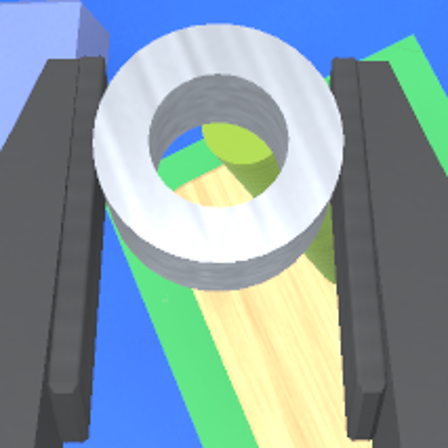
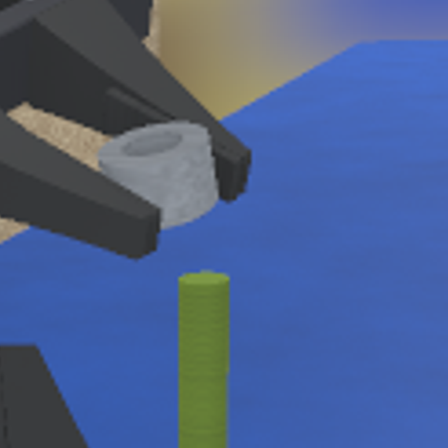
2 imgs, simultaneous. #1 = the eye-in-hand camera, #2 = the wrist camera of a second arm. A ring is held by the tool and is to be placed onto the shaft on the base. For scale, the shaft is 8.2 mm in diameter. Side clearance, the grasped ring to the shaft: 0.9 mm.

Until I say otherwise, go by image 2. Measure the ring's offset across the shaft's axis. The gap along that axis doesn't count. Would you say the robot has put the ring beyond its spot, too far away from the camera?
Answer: Yes

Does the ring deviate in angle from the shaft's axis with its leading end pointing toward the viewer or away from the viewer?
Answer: Away

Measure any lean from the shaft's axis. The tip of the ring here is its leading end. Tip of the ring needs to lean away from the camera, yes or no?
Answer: No

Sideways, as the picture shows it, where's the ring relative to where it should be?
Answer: Too far left

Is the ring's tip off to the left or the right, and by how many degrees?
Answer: The right, 9°

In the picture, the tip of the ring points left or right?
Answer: right
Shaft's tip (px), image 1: (245, 120)
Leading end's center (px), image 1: (218, 182)
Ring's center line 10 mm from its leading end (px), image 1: (218, 144)
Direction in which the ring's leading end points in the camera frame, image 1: [-0.04, 0.29, 0.96]
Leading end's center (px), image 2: (163, 207)
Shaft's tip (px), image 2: (204, 278)
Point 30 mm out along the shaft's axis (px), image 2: (205, 90)
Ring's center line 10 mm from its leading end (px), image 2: (153, 151)
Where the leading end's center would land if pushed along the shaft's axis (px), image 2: (163, 270)
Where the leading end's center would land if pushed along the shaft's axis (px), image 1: (248, 212)

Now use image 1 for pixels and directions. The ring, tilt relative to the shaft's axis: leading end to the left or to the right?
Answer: Left

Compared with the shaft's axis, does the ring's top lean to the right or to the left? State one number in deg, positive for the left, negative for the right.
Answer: -14
